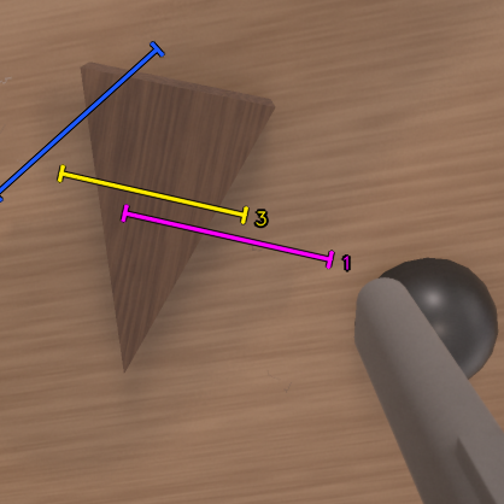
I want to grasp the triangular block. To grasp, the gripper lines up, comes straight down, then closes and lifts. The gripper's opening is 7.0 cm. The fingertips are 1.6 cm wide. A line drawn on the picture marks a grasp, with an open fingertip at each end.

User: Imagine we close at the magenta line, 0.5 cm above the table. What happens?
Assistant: A finger hits the triangular block on the way in.
